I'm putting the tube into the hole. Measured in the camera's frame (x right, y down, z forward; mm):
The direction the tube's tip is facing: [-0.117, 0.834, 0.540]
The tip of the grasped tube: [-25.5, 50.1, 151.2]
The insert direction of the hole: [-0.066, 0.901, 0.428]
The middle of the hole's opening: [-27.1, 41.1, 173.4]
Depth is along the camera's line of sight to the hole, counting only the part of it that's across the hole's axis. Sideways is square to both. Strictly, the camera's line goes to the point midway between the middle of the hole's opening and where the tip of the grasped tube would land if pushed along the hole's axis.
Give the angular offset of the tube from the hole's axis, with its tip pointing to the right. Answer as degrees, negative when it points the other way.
-2
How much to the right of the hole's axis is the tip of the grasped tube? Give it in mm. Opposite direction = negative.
-2.0
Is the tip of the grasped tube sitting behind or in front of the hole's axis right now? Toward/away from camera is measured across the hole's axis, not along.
in front
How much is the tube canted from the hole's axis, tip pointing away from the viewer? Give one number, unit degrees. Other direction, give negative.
8
